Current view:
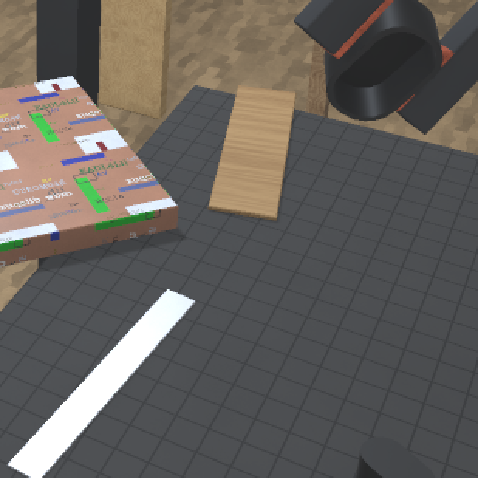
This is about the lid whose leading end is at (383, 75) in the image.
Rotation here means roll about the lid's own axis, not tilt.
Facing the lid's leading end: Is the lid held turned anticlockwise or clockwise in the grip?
anticlockwise
